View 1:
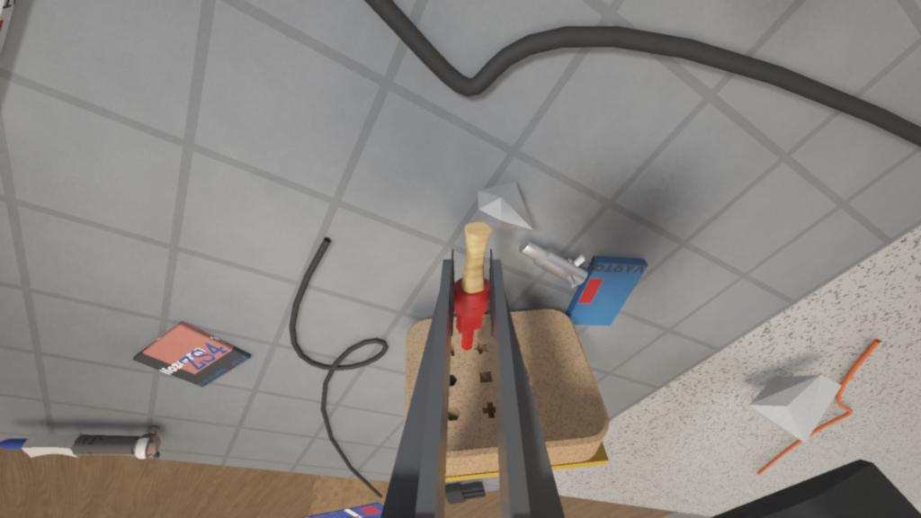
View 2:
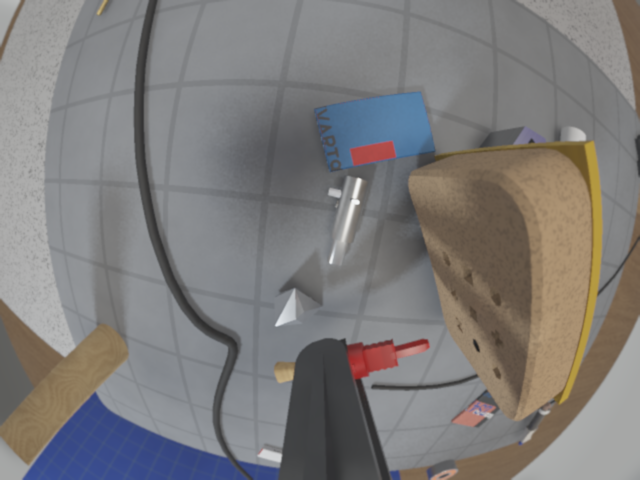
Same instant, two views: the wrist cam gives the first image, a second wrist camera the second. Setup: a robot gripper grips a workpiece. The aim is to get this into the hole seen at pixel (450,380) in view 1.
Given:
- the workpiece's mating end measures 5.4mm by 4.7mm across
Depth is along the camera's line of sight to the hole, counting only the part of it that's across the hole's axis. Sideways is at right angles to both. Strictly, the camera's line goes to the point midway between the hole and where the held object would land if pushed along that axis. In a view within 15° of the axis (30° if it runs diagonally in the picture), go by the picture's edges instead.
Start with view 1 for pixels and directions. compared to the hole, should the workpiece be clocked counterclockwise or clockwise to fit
clockwise

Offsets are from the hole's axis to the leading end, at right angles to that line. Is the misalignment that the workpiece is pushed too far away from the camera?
Yes

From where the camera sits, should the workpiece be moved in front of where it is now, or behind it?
in front

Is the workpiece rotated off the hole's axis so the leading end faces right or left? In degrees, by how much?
left, 5 deg

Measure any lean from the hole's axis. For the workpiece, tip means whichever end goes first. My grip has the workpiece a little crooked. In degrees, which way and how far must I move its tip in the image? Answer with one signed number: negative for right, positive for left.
-5°

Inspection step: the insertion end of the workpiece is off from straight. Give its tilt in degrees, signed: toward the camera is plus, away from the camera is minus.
6°

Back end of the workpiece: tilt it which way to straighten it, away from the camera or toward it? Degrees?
Toward the camera, 6°
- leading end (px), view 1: (466, 347)
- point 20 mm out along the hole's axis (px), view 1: (448, 354)
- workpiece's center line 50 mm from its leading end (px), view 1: (476, 249)
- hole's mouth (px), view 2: (476, 345)
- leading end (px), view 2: (428, 343)
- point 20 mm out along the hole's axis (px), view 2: (428, 368)
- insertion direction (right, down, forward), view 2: [0.92, -0.38, -0.11]
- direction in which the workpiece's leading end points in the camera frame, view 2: [0.94, -0.27, -0.19]
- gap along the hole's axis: 0.017 m
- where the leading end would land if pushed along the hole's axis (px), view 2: (469, 324)
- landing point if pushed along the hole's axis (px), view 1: (467, 369)

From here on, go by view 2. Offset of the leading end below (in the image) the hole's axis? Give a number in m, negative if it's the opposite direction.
-0.009

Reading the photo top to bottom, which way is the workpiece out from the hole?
Toward the top
